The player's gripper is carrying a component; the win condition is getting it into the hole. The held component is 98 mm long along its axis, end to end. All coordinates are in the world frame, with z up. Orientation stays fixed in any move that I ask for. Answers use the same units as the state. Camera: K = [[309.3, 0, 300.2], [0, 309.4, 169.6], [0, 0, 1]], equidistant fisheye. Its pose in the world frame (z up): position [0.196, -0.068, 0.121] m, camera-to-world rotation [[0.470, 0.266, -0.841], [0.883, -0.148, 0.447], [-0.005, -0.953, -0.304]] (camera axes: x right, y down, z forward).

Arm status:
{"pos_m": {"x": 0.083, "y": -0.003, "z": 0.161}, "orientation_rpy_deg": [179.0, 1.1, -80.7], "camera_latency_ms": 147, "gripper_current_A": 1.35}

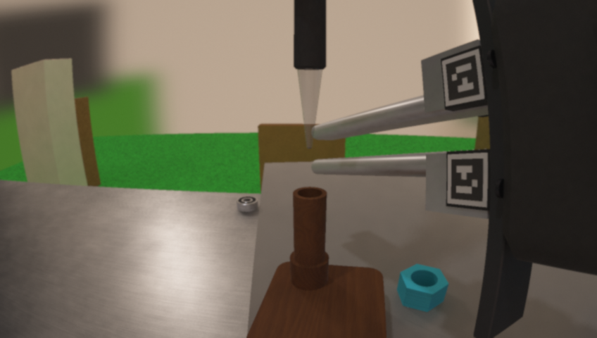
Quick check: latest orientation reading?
[179.0, 1.1, -80.7]
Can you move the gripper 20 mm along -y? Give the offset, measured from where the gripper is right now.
{"x": 0.000, "y": -0.020, "z": 0.000}
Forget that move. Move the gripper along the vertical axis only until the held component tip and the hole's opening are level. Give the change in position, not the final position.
{"x": 0.000, "y": 0.000, "z": -0.020}
